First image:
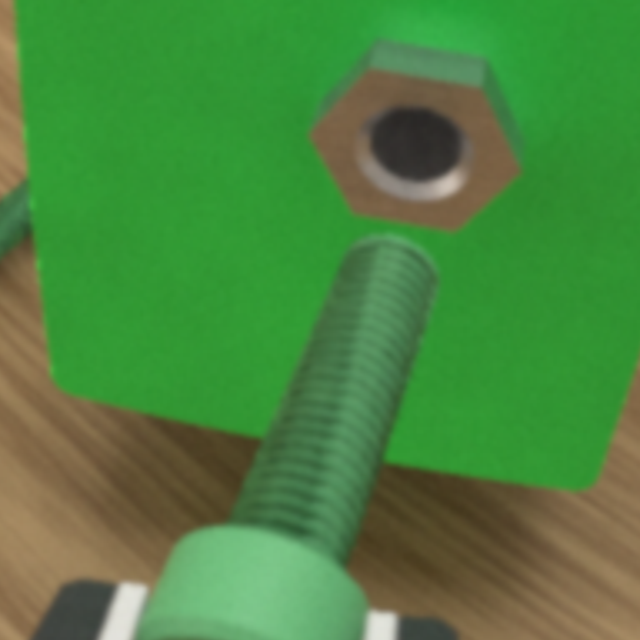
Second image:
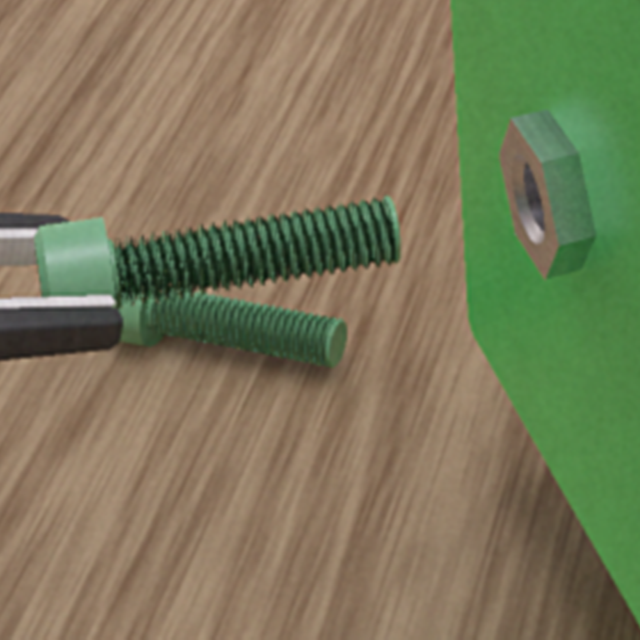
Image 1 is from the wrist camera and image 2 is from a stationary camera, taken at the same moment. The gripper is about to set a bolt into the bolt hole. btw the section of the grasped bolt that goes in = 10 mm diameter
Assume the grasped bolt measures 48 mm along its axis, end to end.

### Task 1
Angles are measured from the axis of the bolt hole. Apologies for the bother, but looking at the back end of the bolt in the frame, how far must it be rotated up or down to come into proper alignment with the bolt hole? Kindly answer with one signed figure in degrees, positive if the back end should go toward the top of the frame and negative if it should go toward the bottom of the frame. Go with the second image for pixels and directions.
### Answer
-5.3°
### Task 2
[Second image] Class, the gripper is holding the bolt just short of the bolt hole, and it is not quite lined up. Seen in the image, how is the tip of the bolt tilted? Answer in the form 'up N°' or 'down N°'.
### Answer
down 5.3°
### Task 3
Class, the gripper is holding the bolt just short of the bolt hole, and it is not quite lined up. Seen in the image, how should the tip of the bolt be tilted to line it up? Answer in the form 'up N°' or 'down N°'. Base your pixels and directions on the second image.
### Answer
up 5.3°
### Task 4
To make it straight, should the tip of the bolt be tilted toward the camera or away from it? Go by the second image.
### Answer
The tip should be tilted 2.9° away from the camera.
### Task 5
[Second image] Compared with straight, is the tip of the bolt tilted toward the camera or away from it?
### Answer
The tip is tilted 2.9° toward the camera.
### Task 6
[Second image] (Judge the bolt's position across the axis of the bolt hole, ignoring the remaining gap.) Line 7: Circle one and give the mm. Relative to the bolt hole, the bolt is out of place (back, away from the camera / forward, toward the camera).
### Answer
Forward, toward the camera, 1 mm
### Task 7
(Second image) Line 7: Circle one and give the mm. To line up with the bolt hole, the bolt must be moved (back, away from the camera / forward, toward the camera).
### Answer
Back, away from the camera, 1 mm
